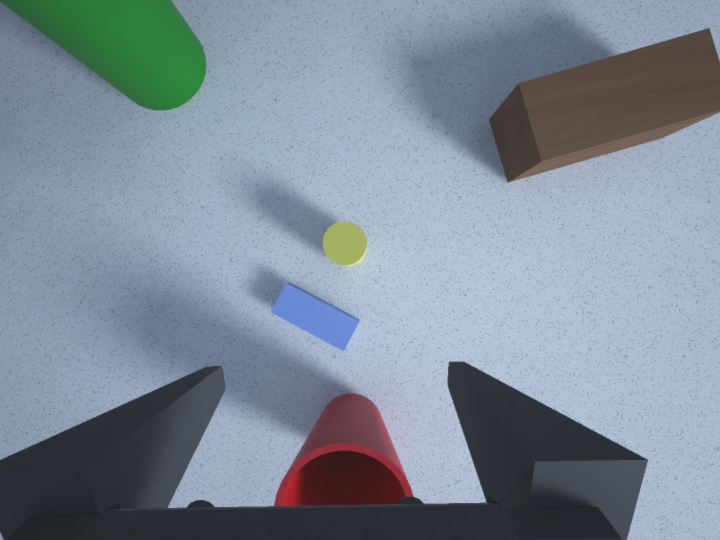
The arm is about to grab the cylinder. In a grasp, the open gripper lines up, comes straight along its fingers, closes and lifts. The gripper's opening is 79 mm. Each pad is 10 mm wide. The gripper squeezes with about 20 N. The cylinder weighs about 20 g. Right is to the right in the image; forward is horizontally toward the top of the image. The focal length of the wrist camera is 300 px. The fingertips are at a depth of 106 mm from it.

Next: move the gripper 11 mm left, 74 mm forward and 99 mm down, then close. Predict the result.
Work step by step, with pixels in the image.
Open fingertips: (275, 218) and (390, 215)
Their height above the table: 23 mm
Way in: clear.
The fingers overlap it by 14 mm from their tips.
They meet a corner or a slope.
That's too steep for friction to hold.
Answer: It slips out as the fingers close.

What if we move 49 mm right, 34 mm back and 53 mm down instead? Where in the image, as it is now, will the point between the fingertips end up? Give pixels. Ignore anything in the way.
(438, 406)

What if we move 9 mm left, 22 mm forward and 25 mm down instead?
(319, 305)

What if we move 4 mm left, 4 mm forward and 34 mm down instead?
(333, 342)

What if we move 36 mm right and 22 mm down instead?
(425, 357)
